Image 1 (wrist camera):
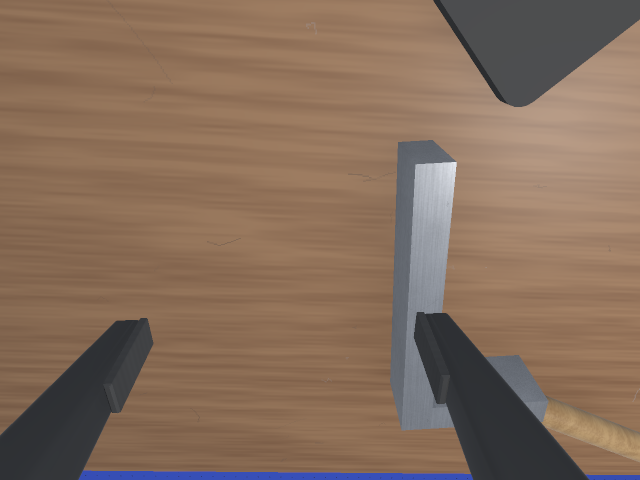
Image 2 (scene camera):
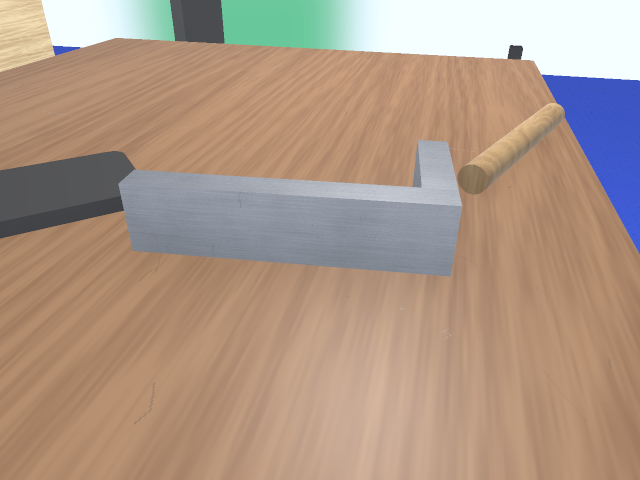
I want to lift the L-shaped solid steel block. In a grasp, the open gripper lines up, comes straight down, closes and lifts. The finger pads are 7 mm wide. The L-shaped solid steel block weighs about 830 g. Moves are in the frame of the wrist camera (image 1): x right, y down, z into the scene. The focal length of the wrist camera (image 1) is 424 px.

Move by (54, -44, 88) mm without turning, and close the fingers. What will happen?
It swings in the fingers, since they grip too far from its center of mass.

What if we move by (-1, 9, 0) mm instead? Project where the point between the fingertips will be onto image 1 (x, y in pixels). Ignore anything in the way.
(279, 367)

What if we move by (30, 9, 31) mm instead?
(396, 335)

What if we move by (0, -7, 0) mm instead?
(283, 296)
